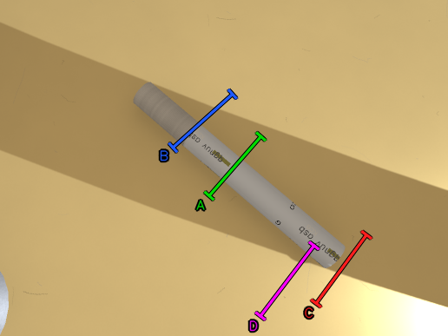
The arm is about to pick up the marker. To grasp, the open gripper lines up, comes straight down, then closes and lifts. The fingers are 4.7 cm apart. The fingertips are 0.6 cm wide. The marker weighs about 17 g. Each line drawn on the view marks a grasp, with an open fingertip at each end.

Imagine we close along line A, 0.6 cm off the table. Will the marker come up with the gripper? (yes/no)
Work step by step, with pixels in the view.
Open fingertips: (209, 195) and (260, 136)
Way in: clear.
The fingers overlap it by 1.0 cm from their tips.
Width at the pads: 1.5 cm
Once gripped, the pads press on it head-on.
Weight: about 17 g
Center of mass: (231, 169), 0.0 cm horizontally from the middle of where it's gripped
The pads can hold that.
Answer: yes
